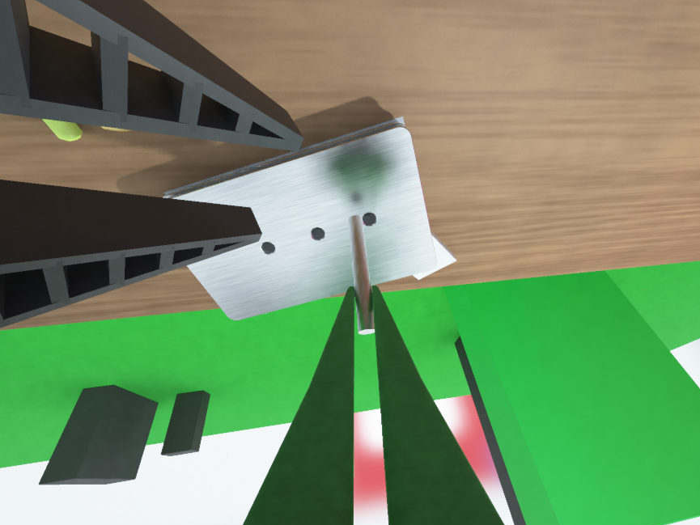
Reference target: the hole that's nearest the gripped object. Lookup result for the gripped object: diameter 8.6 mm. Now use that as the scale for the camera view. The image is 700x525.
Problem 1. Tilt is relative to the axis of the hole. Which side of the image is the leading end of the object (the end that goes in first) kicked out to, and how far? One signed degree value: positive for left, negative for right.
3°

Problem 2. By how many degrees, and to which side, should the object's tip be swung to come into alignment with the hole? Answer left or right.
3 degrees, right

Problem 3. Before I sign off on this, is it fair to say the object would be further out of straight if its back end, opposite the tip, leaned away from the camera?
Yes

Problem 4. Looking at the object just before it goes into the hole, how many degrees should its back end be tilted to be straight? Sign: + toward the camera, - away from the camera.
+27°

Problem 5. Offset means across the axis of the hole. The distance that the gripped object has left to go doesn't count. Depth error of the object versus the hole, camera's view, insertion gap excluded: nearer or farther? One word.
nearer

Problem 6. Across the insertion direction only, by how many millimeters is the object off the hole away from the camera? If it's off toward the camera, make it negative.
-8.3 mm

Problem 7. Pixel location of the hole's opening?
(369, 219)

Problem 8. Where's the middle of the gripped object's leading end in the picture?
(355, 219)

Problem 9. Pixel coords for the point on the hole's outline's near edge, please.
(369, 213)

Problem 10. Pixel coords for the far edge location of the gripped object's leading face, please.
(355, 224)

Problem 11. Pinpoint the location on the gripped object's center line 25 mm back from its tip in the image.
(359, 255)

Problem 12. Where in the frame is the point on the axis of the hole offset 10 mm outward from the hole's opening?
(370, 226)

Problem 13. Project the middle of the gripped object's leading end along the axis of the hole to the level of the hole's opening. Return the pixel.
(355, 208)
